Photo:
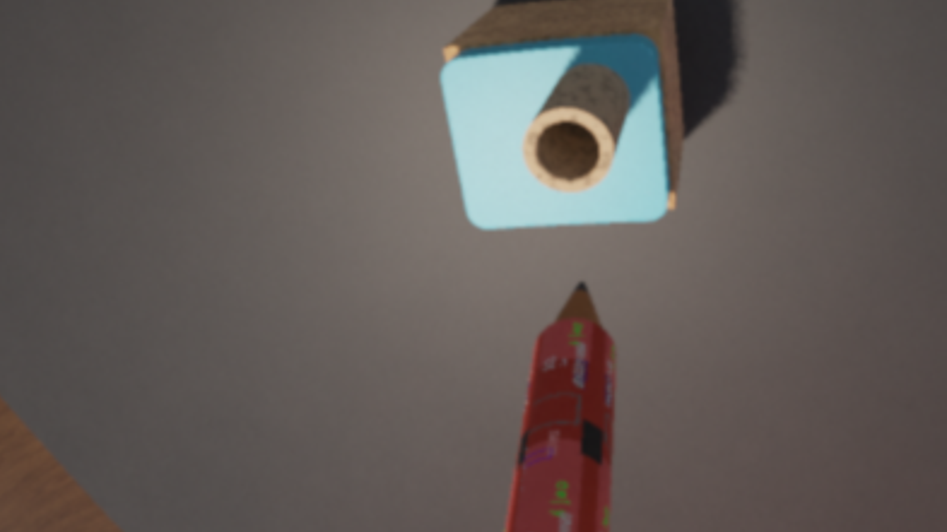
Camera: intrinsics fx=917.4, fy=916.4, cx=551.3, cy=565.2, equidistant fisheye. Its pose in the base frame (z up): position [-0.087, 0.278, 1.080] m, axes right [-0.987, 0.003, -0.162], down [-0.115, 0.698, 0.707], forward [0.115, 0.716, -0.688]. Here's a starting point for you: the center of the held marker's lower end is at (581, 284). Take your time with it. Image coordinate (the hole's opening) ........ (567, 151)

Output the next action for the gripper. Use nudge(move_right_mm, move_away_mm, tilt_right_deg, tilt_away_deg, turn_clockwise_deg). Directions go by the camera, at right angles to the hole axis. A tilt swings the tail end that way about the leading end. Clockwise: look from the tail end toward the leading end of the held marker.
nudge(-16.1, -6.1, -5, 0, 0)
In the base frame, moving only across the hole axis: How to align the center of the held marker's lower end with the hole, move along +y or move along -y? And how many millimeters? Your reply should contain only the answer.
11 mm -y
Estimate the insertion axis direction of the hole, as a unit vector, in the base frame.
[0.00, 0.00, -1.00]
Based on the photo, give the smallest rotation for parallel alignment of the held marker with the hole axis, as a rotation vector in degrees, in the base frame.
[1, 5, 0]
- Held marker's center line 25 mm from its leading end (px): (576, 338)
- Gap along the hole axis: 66 mm
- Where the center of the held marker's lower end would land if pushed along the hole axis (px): (611, 186)
